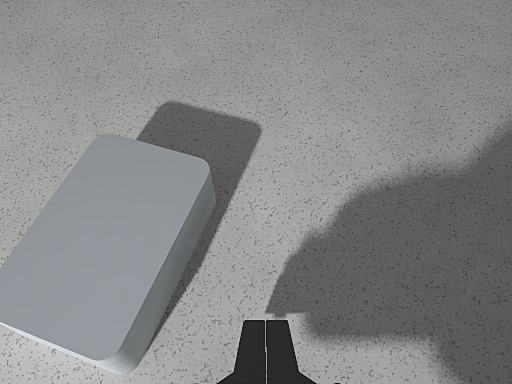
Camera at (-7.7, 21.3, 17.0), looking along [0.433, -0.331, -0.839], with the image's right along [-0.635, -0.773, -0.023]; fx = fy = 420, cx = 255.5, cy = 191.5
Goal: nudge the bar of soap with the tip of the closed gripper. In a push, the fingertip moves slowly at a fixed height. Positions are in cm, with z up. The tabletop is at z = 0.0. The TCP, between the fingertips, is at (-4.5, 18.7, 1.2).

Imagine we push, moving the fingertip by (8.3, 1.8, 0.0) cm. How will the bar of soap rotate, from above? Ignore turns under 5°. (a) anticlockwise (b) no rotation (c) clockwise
a
